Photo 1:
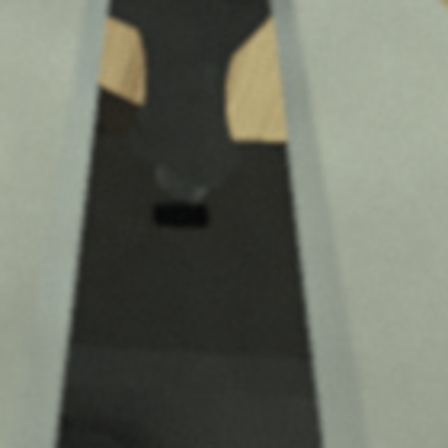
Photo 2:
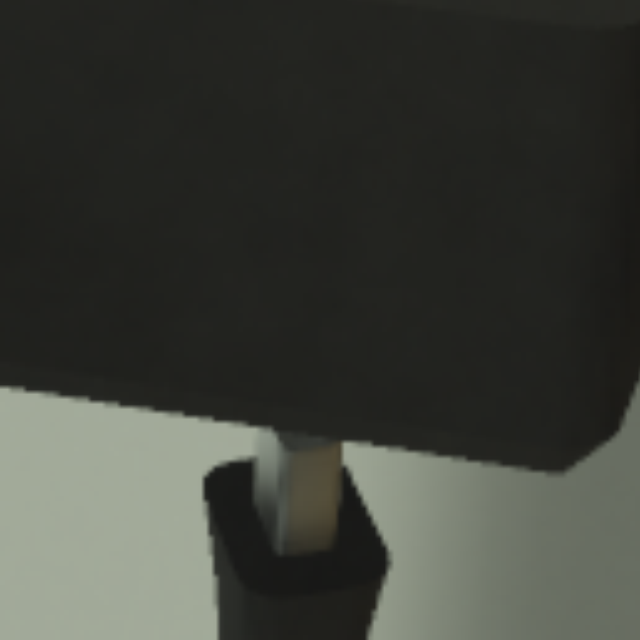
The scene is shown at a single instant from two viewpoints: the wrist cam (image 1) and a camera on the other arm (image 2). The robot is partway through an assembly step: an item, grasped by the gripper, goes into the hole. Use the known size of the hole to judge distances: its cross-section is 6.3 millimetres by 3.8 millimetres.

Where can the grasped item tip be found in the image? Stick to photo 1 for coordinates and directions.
[181, 186]
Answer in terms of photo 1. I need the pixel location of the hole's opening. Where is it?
[181, 213]
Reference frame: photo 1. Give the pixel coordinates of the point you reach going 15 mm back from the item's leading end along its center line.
[185, 75]
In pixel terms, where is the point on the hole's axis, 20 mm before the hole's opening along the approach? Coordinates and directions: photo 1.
[180, 70]
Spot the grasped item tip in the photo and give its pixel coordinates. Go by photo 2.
[300, 419]
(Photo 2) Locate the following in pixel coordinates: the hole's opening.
[356, 299]
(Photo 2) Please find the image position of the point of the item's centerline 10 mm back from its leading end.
[288, 622]
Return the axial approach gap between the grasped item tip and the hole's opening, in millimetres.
6.2 mm
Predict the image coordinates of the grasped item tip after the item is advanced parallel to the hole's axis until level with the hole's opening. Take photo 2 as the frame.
[308, 291]
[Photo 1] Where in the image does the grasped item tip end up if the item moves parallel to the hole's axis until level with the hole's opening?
[181, 230]
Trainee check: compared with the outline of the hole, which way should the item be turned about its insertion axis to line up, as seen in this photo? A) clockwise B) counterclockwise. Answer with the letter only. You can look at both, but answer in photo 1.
B
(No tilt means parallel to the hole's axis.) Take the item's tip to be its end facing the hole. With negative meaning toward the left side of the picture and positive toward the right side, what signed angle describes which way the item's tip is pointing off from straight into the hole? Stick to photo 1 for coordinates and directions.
-2°
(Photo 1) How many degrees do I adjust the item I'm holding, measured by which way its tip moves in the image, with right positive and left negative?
2°
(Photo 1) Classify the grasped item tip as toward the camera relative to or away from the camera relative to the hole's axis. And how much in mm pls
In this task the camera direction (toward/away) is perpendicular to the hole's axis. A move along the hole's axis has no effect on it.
toward, 2.4 mm
